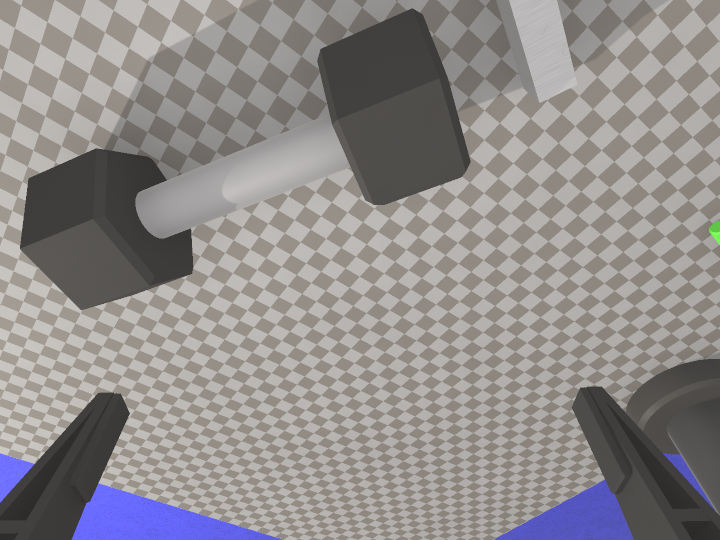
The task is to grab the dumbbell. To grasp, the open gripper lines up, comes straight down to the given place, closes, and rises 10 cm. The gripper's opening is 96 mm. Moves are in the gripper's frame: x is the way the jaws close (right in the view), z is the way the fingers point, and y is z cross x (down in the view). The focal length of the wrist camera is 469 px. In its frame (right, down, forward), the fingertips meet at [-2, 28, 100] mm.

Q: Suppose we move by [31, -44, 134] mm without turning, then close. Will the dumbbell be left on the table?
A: Yes

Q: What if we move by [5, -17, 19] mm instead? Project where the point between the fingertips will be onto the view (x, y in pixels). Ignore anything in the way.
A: [371, 282]

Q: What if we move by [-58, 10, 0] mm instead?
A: [93, 430]

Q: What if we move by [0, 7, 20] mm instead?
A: [352, 355]

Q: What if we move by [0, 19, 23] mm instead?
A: [352, 377]

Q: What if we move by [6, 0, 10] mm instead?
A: [378, 365]

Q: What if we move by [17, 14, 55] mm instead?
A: [403, 289]

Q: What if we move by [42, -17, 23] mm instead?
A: [532, 272]
